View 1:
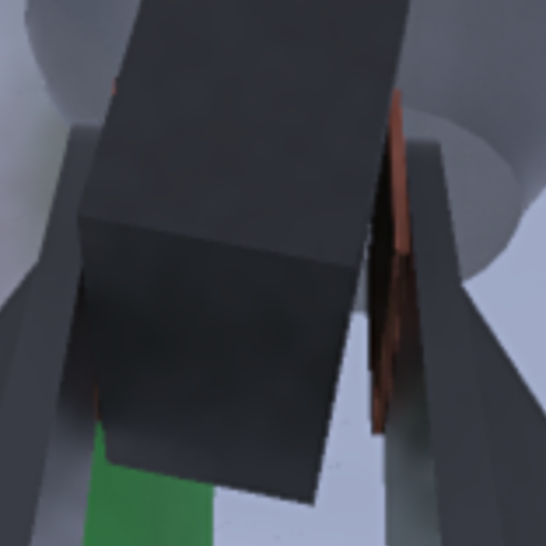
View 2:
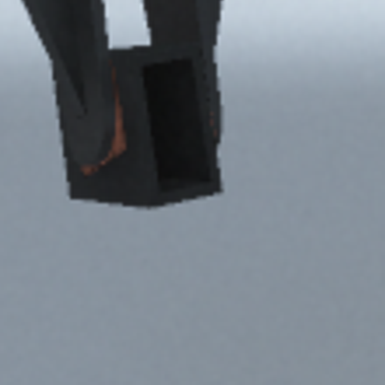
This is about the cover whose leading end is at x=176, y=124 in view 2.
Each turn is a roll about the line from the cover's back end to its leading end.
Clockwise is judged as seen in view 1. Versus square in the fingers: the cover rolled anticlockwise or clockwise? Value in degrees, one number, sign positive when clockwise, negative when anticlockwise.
9
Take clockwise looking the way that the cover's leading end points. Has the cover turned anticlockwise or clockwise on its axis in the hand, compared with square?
clockwise
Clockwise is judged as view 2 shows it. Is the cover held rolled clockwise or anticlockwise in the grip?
anticlockwise
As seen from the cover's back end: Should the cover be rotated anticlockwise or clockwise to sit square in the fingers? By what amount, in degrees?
anticlockwise, 9°
